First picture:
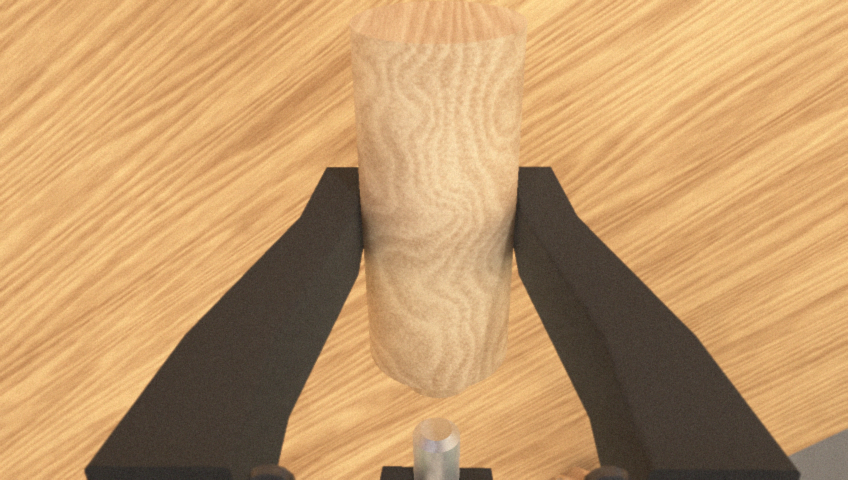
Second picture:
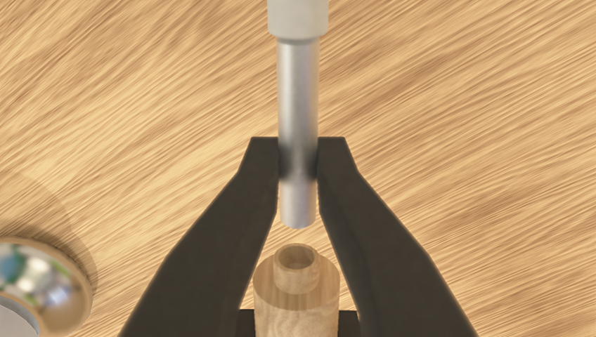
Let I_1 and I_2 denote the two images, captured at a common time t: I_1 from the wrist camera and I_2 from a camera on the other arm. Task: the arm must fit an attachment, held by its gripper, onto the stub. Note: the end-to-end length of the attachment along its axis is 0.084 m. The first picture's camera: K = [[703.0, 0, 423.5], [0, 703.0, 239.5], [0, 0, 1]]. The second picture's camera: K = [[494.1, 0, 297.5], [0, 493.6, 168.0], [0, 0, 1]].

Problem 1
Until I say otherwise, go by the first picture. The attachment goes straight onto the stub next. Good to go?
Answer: Not yet. Shift the attachment 0.6 mm to the left and 1.5 mm toward the viewer. Then slide it straight on.
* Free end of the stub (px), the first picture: (436, 428)
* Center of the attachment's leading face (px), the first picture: (438, 374)
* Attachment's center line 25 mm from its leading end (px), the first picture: (438, 289)
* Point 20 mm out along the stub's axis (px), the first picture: (436, 367)
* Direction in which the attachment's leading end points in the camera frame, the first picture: [0.01, 0.86, 0.51]
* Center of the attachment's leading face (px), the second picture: (296, 257)
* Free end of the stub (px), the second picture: (297, 222)
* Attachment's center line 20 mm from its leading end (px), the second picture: (296, 298)
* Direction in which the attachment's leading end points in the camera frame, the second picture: [0.00, -0.86, -0.50]
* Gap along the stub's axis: 16.5 mm
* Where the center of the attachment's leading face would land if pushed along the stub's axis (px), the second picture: (296, 219)
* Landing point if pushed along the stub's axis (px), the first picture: (438, 424)

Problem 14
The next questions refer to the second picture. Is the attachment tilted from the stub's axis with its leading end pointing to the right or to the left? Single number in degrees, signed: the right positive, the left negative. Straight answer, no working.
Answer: 0
